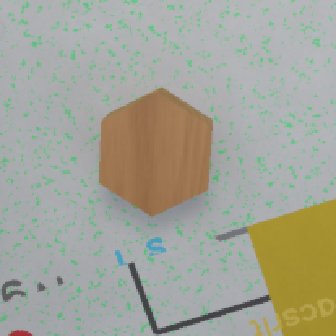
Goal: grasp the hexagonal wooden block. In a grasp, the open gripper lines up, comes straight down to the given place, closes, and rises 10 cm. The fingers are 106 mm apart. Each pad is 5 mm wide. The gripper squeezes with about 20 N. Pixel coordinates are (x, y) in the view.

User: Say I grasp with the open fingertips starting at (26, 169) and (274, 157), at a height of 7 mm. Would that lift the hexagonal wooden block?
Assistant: Yes.
